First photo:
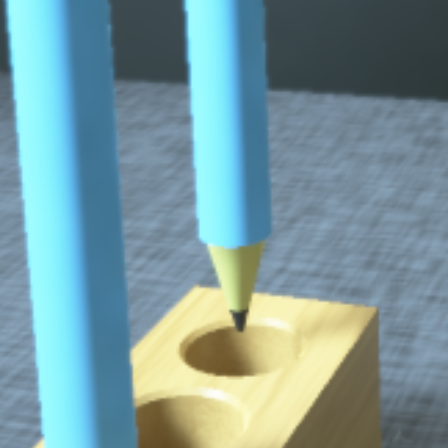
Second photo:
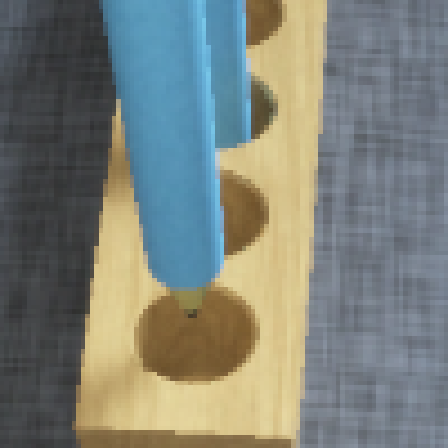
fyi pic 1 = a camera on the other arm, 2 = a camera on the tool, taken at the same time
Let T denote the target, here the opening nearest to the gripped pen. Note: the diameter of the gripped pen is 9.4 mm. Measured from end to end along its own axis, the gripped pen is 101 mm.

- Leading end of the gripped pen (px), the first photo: (240, 330)
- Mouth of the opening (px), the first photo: (243, 345)
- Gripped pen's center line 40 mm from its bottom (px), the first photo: (226, 34)
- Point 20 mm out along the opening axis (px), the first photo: (237, 203)
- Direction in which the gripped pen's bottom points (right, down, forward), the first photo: [0.02, 0.97, 0.23]
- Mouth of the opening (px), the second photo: (193, 332)
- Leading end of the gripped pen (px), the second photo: (191, 315)
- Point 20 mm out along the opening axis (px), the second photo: (183, 249)
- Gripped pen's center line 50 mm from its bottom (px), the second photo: (161, 72)
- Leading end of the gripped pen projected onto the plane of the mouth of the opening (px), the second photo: (193, 326)
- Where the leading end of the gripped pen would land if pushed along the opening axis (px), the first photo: (241, 349)
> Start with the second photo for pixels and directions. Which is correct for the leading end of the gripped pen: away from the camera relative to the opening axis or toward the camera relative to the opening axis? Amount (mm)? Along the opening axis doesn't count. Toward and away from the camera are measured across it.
Away, 1 mm
